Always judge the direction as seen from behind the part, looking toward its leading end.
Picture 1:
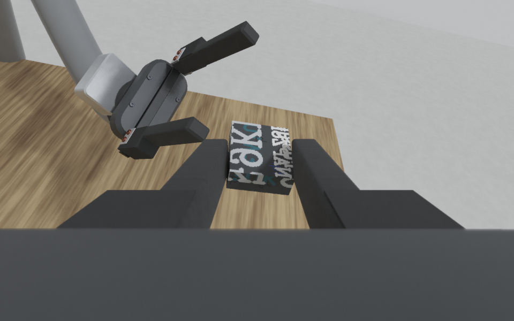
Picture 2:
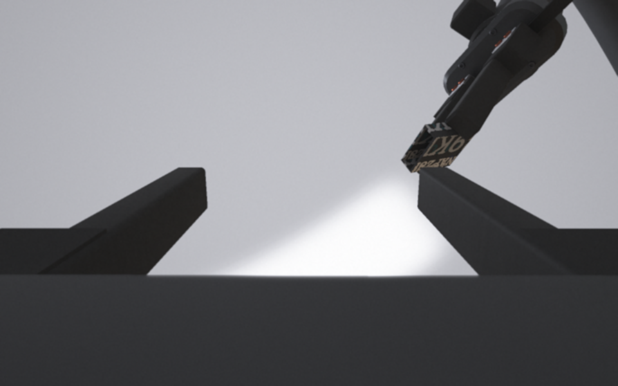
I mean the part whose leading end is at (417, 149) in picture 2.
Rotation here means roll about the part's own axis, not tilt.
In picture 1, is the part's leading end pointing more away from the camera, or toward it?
away
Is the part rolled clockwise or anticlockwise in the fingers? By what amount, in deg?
clockwise, 11.6°
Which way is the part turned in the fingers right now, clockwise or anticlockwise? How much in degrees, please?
clockwise, 11.6°
